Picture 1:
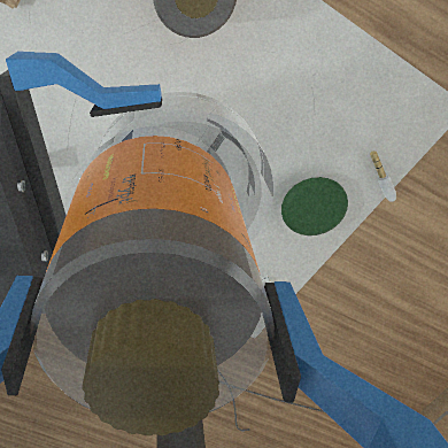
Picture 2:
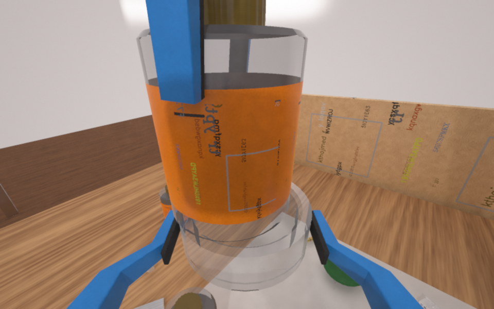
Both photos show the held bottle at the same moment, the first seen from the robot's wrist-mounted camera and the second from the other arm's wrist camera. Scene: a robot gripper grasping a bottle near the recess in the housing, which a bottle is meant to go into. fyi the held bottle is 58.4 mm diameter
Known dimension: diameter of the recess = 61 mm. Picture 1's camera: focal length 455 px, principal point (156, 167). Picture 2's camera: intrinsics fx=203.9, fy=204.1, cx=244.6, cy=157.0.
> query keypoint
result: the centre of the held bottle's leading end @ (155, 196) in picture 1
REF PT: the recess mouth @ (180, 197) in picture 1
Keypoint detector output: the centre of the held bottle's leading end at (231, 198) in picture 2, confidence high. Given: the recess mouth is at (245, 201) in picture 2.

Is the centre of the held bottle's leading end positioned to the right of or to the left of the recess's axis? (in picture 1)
left

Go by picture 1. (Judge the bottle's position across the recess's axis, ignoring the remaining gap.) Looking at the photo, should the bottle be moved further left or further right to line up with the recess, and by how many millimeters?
Further right, 10.0 mm

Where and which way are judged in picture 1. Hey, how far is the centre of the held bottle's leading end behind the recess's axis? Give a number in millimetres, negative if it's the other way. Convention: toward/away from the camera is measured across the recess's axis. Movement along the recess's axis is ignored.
-6.0

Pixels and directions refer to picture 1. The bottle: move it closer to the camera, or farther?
Farther

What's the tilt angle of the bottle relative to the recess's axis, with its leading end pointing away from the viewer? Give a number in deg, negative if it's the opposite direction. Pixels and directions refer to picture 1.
0

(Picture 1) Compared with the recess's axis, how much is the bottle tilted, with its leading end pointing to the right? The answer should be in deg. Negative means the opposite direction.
1

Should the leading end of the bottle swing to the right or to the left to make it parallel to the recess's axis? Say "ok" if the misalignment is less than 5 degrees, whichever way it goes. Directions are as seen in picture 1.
ok

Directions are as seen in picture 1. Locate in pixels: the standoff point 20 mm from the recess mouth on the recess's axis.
(184, 224)

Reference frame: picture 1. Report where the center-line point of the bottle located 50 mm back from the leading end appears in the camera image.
(153, 282)

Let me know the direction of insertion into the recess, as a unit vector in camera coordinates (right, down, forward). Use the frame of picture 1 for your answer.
[-0.01, -0.43, 0.90]

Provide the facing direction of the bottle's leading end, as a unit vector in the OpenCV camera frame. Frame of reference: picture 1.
[0.01, -0.43, 0.90]

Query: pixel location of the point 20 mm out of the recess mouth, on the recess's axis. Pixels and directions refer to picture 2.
(245, 171)

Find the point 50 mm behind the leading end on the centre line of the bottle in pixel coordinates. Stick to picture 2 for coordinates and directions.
(227, 100)

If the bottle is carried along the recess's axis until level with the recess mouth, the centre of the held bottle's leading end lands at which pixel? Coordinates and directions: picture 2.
(232, 212)

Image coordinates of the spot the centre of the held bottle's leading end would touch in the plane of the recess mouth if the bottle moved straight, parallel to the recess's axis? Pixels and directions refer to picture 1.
(155, 185)
